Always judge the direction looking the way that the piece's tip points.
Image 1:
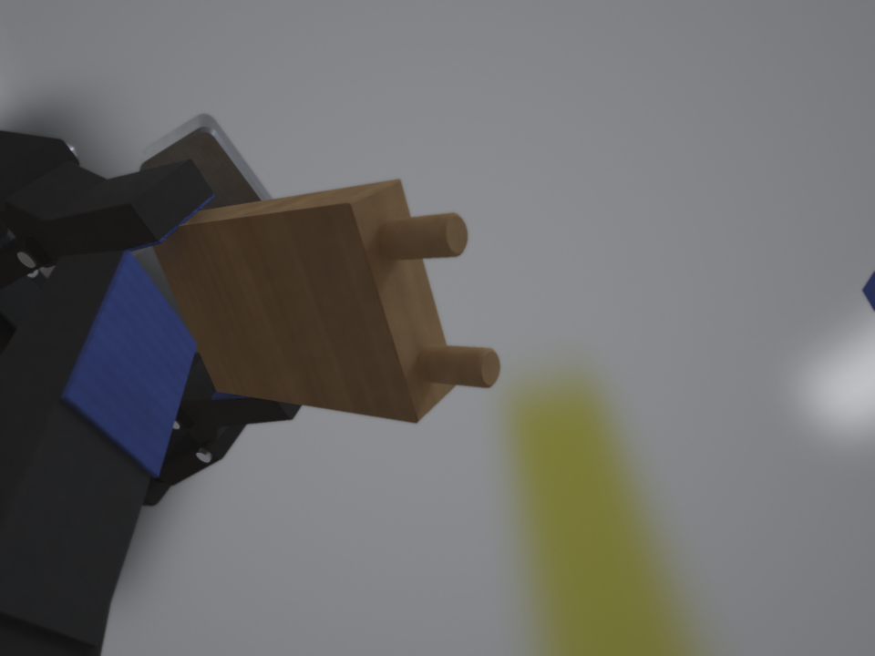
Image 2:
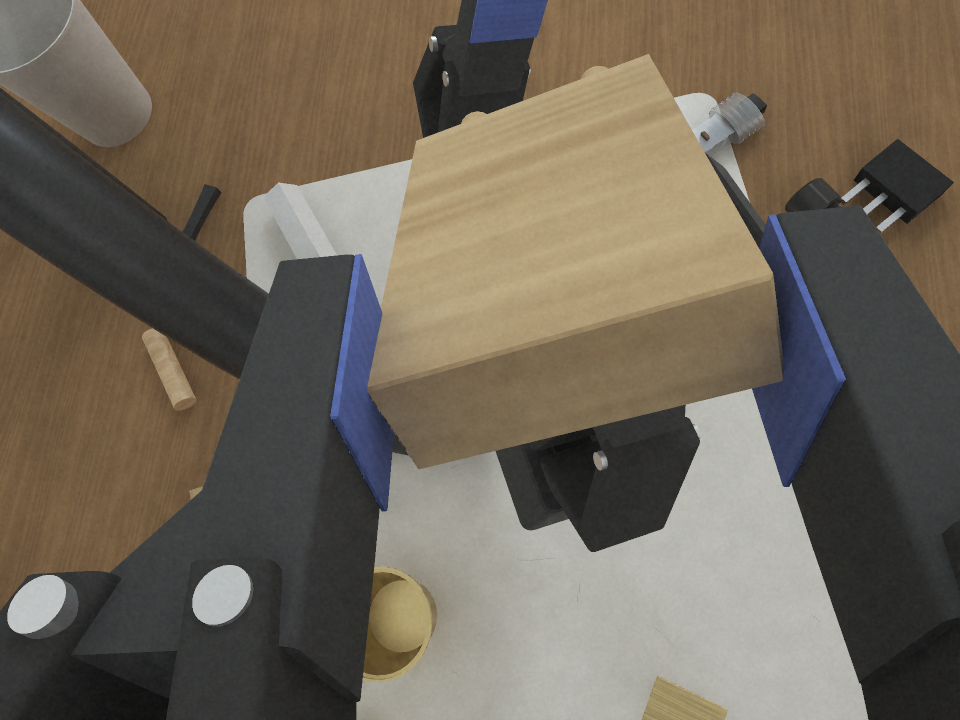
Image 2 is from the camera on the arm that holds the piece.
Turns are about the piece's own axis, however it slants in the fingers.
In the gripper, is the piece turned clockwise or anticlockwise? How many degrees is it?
14.2° anticlockwise
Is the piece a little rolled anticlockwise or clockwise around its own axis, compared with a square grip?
Anticlockwise
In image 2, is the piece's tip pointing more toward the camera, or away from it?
Away
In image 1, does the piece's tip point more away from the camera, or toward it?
Toward
